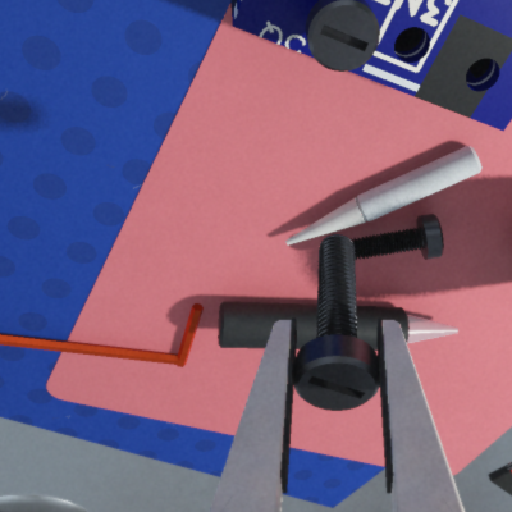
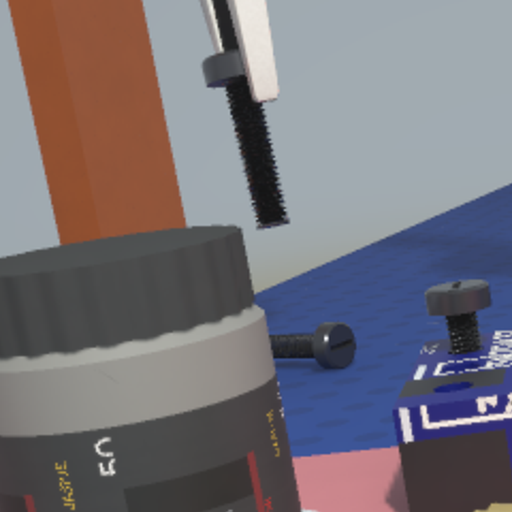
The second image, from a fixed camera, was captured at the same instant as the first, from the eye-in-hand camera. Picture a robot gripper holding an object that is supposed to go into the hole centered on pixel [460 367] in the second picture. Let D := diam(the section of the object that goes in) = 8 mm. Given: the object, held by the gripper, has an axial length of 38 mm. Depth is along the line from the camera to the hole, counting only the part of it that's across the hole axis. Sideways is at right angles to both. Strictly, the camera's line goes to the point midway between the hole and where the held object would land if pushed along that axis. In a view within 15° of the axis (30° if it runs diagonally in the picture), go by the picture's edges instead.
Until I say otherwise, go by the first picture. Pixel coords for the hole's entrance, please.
(412, 45)
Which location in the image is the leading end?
(336, 247)
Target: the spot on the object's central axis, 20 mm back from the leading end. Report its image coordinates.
(336, 312)
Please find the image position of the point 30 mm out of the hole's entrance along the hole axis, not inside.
(447, 103)
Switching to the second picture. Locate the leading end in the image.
(273, 226)
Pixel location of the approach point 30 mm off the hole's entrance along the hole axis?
(439, 234)
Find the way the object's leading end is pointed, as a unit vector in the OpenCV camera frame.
[0.20, 0.97, 0.12]
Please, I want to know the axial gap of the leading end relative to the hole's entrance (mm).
36
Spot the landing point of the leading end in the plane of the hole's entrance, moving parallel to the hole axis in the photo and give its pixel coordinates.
(302, 382)
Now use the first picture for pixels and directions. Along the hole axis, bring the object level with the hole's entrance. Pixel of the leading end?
(316, 161)
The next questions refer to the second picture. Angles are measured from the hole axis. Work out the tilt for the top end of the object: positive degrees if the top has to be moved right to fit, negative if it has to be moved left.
+3°
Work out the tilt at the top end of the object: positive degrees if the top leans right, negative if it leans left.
-3°
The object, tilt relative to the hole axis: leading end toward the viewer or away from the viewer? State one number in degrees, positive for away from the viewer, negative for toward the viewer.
-8
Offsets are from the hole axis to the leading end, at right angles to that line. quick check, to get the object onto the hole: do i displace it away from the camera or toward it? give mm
toward the camera, 14 mm
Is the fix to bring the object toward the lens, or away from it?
Toward the lens, 14 mm.
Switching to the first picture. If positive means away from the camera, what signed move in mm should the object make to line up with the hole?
-20 mm
